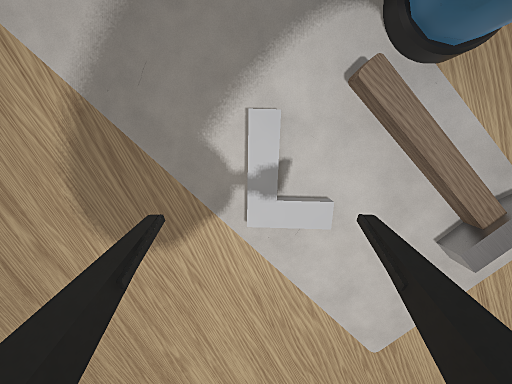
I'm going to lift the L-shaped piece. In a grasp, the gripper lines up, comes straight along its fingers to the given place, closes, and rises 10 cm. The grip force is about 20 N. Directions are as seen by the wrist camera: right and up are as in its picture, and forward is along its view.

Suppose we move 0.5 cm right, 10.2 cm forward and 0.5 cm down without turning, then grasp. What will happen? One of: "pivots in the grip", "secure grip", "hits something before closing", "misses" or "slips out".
hits something before closing

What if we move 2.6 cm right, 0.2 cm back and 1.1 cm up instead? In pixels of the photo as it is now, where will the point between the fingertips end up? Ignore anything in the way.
(313, 195)

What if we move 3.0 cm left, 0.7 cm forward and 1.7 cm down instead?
(203, 248)
